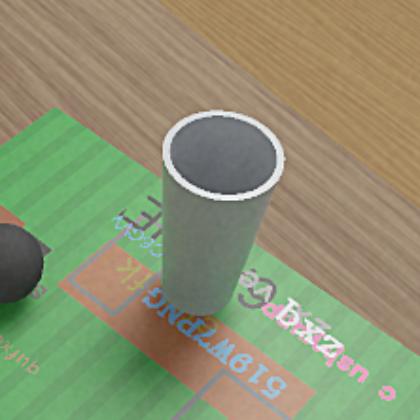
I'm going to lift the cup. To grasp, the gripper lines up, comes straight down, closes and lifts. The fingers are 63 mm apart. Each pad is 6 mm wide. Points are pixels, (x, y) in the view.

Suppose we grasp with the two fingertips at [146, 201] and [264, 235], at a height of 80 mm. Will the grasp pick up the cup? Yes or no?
Yes
